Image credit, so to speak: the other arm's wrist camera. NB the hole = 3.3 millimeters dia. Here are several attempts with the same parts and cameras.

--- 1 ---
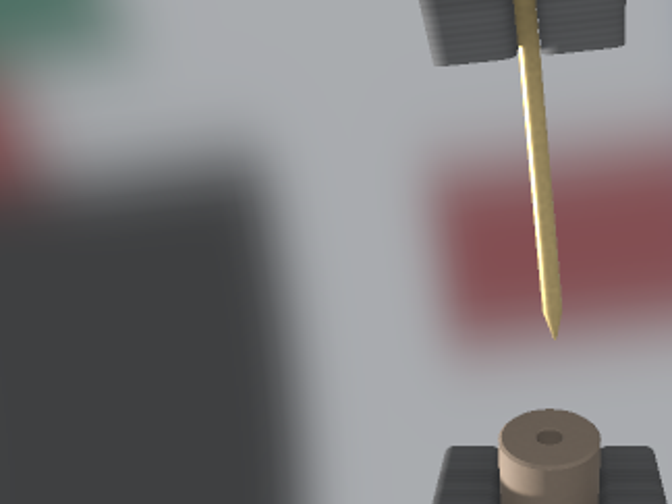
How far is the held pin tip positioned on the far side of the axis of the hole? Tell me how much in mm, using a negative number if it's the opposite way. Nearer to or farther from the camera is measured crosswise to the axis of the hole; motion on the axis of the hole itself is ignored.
-3

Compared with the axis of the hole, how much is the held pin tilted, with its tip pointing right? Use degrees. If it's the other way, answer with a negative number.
5.1

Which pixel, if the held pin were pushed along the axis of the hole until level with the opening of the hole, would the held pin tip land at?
(554, 451)

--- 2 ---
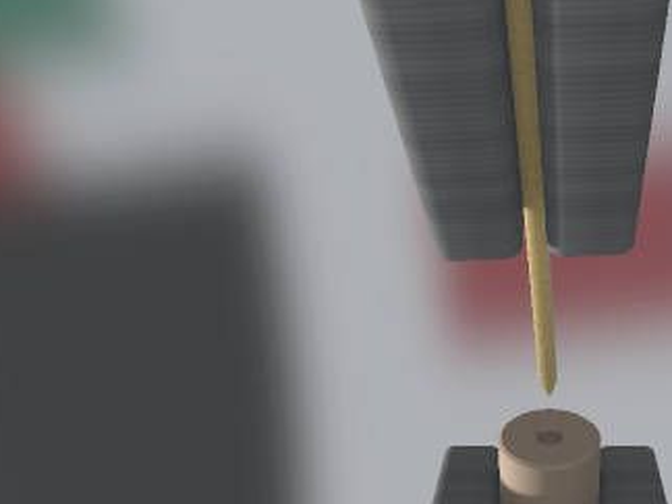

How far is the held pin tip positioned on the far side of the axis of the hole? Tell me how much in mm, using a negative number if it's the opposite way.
1

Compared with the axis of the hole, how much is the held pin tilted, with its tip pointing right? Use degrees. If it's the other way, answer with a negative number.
2.5

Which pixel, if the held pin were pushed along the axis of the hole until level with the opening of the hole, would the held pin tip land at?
(549, 429)

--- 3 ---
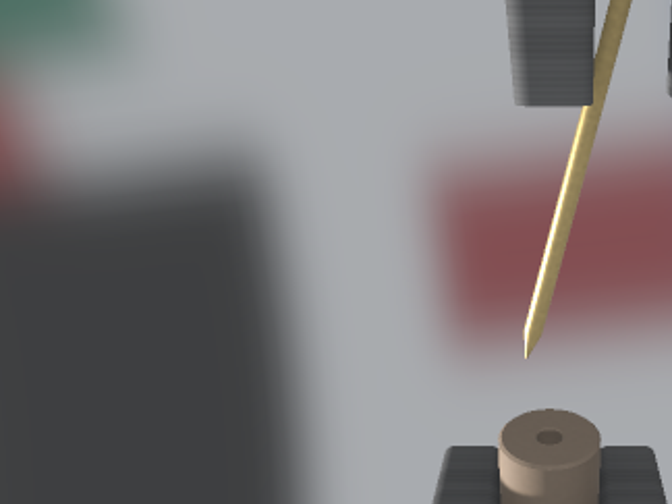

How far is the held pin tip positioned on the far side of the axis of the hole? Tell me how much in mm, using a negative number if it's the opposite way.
1

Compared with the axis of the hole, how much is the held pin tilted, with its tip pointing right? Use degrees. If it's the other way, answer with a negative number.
-14.6

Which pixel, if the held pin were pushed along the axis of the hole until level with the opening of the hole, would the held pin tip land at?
(527, 431)
